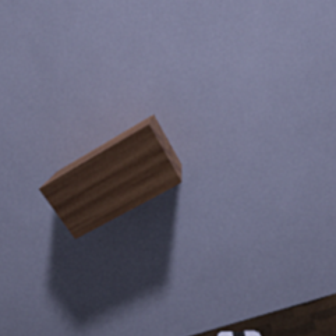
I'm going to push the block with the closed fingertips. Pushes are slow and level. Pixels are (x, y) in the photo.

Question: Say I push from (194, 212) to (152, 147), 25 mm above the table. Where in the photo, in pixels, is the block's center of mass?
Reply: (114, 176)

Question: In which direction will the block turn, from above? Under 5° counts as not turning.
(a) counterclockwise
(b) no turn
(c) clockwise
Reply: a
